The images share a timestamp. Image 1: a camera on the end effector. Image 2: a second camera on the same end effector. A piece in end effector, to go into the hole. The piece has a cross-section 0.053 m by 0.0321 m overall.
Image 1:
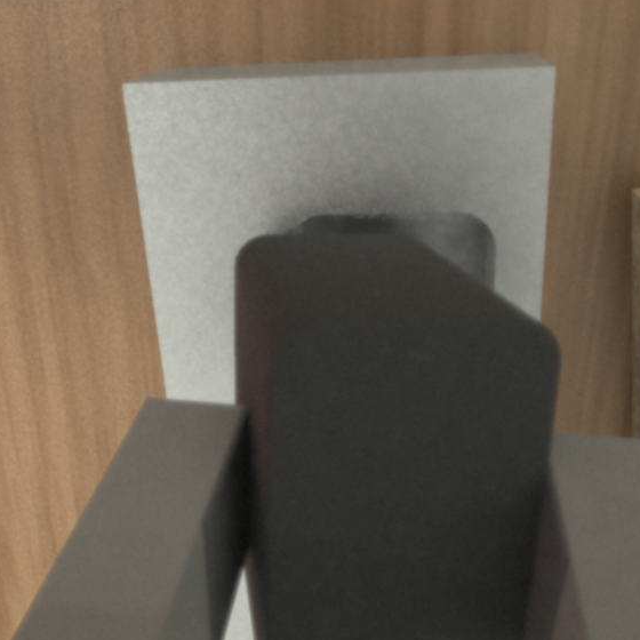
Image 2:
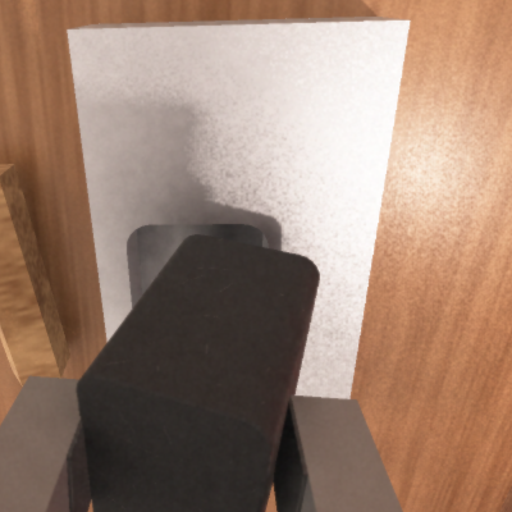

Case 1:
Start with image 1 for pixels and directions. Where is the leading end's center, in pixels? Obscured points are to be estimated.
(329, 388)
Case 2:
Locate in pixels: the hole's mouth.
(392, 366)
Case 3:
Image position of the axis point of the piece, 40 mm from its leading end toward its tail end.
(390, 511)
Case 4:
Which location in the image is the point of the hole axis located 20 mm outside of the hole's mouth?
(388, 424)
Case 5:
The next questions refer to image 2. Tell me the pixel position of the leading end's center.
(239, 336)
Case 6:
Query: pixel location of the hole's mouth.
(198, 323)
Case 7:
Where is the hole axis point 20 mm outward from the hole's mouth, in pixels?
(195, 371)
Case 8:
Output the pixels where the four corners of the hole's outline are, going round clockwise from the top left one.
(124, 224), (269, 223), (260, 405), (141, 403)
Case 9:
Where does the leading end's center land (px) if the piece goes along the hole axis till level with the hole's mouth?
(238, 321)
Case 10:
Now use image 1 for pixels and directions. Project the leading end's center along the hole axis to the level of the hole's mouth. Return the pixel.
(334, 369)
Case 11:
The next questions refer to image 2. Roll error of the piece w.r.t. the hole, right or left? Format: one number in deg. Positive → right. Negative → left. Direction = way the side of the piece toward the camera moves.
5
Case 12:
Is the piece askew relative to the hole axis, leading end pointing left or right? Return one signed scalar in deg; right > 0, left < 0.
17
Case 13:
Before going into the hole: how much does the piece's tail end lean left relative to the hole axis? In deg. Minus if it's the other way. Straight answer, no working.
17
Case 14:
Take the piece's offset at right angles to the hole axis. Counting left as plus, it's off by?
-10.3 mm
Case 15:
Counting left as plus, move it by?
10.3 mm
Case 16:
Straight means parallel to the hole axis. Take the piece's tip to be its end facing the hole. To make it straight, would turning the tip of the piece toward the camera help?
No
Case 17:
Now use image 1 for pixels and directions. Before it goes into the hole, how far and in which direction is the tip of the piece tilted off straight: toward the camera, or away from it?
8° away from the camera
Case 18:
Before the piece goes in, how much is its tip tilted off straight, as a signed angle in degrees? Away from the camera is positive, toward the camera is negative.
+8°
